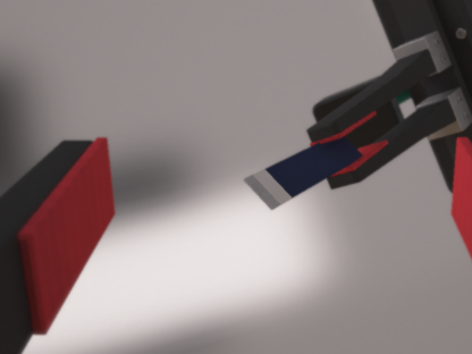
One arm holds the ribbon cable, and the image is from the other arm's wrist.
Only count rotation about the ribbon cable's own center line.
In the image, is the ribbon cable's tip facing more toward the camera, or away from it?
toward
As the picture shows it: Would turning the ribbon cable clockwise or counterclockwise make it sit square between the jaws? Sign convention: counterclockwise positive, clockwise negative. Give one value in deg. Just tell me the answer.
-30
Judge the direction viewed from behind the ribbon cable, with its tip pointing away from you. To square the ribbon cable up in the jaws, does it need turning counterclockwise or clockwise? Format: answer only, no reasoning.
counterclockwise
